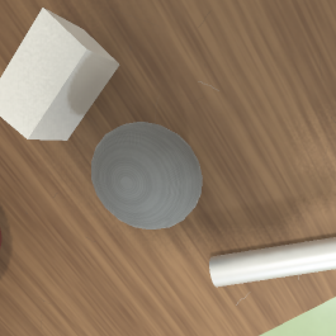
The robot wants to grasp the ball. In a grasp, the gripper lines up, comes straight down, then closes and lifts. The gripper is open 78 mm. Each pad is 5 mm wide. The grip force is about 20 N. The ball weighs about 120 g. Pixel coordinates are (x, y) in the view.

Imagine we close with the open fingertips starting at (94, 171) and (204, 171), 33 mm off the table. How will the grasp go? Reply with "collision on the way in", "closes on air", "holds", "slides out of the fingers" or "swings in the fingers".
holds
